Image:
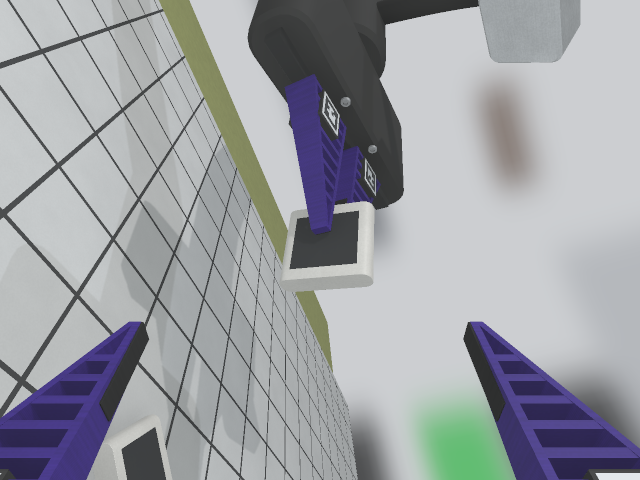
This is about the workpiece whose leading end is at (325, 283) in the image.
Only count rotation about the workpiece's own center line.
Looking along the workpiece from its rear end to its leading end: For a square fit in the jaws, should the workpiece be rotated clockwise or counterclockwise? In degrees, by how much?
Clockwise, 11°
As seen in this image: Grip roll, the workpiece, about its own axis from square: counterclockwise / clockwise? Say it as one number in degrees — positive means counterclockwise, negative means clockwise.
-11
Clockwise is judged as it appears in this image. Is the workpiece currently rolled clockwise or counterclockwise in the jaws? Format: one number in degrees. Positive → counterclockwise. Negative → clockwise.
-11
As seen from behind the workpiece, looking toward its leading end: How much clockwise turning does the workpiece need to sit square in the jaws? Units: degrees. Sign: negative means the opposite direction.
11
